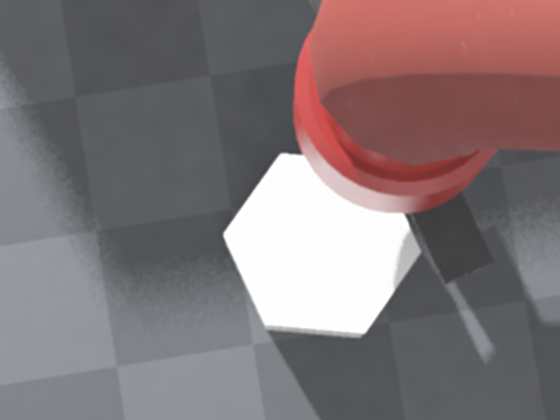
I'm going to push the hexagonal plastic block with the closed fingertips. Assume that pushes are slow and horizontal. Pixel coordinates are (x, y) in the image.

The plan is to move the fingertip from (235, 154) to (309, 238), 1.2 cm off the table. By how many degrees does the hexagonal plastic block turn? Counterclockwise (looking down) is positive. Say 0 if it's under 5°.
0
